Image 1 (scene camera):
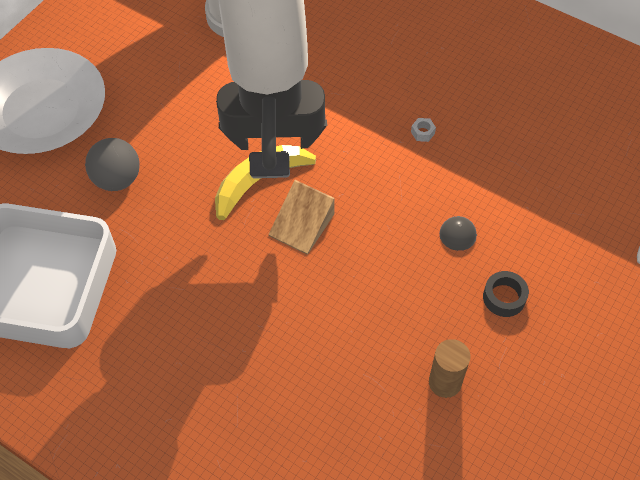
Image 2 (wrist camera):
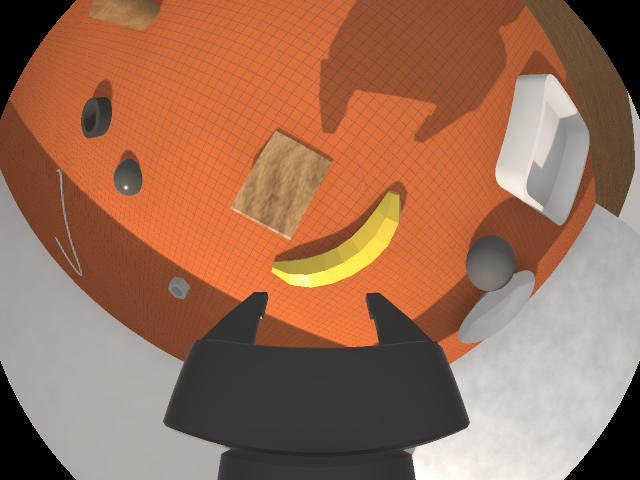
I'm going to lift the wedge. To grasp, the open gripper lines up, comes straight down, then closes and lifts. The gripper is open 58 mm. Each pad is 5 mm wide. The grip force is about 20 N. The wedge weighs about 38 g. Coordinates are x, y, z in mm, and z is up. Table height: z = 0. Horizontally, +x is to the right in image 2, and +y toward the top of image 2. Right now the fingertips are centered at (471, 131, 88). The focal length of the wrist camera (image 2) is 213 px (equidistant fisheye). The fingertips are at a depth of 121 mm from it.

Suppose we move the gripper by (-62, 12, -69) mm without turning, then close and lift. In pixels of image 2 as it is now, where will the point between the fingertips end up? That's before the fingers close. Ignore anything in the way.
(245, 225)

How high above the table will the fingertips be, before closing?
18 mm

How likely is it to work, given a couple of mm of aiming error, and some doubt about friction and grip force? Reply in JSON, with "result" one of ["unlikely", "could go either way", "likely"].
{"result": "unlikely"}

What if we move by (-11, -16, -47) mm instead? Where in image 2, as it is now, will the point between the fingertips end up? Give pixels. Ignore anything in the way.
(304, 269)

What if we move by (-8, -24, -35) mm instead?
(307, 286)

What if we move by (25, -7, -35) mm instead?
(351, 268)

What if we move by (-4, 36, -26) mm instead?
(309, 221)

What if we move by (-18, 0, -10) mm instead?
(287, 284)

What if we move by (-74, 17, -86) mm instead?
(238, 213)

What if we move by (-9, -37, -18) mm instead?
(306, 314)

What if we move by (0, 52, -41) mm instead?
(316, 187)
